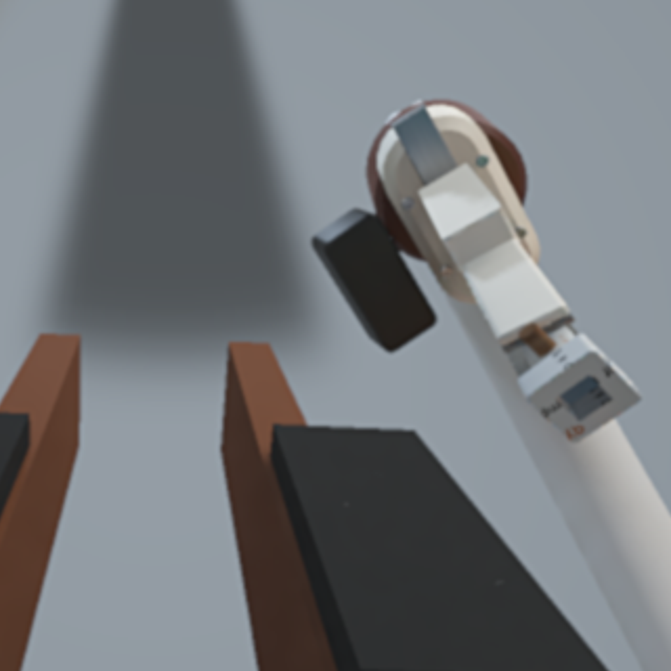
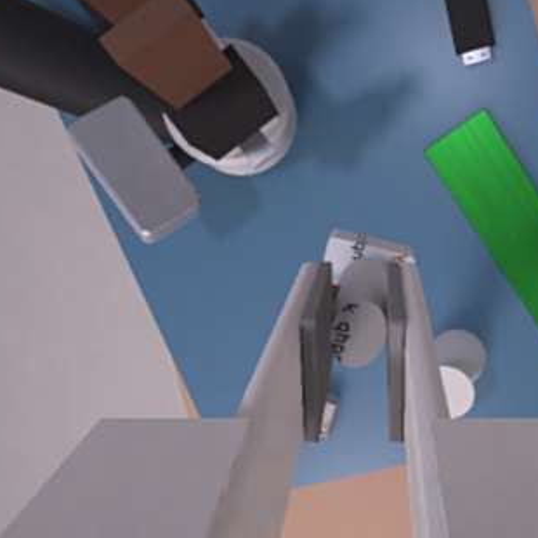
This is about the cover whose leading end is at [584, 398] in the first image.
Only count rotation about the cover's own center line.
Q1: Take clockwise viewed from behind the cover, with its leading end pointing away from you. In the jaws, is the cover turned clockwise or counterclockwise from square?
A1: clockwise
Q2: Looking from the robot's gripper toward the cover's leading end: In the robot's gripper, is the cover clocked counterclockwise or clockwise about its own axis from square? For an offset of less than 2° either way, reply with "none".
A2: clockwise
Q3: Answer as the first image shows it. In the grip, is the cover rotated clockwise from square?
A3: no
